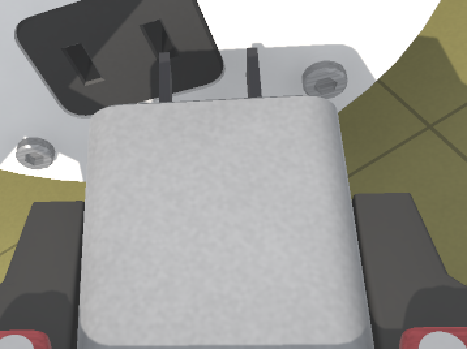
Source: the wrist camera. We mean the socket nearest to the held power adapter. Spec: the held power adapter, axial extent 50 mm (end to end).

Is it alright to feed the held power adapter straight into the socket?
Not yet. Swing the held power adapter's rear end 7.9 deg towards the camera, pivoting on its leading end. Turn it 17.1 deg counterclockwise, as seen from its rear end. Shift the held power adapter 1.3 cm left. Then slide it straight in.
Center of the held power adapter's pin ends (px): x=208, y=62
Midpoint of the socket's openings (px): x=121, y=53
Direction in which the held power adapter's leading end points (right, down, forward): [0.01, -0.84, 0.54]
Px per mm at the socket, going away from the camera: 5.0
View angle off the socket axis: 41.8 deg
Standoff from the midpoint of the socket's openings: 0.2 cm
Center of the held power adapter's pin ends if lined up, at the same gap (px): x=120, y=61
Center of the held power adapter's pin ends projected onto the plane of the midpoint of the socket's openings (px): x=208, y=54
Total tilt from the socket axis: 8.0 deg
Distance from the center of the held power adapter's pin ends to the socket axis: 1.3 cm
